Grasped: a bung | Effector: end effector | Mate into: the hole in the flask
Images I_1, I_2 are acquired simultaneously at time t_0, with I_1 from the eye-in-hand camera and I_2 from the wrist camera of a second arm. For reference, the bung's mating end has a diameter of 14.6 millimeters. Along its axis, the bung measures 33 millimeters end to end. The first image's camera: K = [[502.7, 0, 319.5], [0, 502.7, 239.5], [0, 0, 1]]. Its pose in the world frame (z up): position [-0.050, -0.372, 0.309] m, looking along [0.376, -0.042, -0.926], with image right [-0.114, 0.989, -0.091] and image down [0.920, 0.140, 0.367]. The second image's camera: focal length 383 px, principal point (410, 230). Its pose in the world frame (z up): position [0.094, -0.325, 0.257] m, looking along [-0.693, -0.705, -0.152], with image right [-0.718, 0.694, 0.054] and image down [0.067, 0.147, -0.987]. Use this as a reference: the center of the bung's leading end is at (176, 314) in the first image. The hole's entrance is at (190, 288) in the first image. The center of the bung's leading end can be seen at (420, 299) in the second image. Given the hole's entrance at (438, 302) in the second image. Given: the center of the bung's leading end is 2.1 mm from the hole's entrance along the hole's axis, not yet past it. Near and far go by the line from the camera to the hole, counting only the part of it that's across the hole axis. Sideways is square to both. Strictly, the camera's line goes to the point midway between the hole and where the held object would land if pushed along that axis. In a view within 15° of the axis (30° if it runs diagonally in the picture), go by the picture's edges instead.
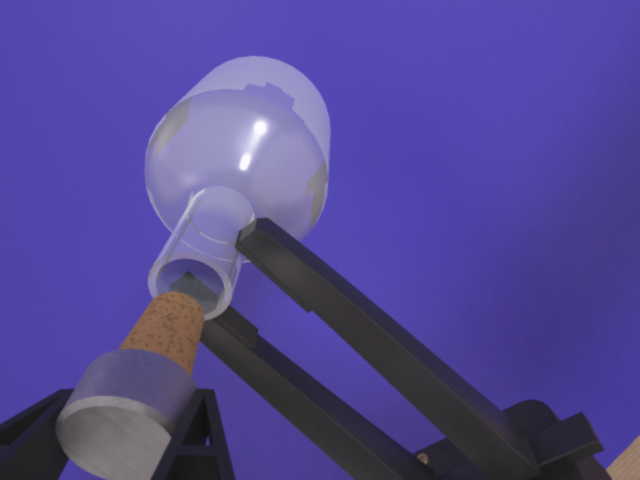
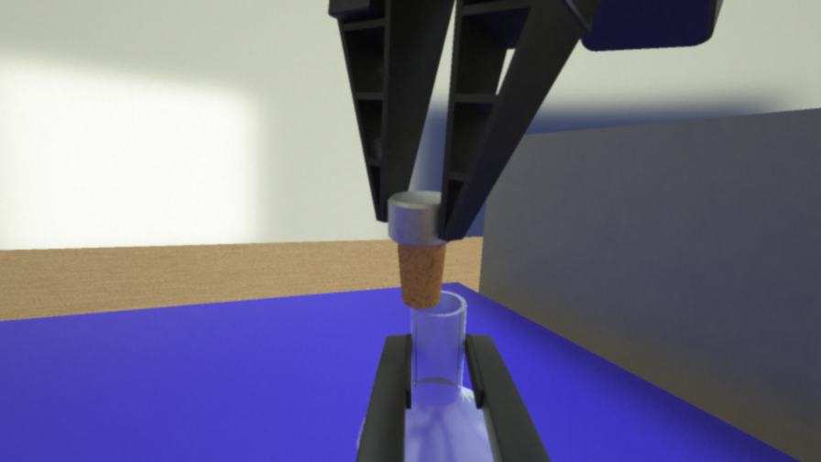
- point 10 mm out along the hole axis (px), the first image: (177, 317)
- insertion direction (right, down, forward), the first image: [0.03, -0.50, 0.87]
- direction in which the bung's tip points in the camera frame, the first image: [0.03, -0.50, 0.87]
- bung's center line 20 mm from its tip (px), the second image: (421, 240)
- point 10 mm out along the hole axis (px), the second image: (439, 274)
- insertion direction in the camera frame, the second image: [-0.01, 0.95, 0.30]
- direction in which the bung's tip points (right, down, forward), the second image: [-0.01, 0.95, 0.30]
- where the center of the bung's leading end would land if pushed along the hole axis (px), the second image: (420, 305)
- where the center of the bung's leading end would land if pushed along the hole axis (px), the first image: (179, 308)

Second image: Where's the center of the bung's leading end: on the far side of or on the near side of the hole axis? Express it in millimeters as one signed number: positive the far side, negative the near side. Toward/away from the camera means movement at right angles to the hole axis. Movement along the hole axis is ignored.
-2.6

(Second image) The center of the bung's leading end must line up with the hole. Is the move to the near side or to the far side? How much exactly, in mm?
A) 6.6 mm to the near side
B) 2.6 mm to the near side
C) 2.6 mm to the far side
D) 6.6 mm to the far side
C

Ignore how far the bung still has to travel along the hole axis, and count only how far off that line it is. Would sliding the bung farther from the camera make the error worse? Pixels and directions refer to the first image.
Yes
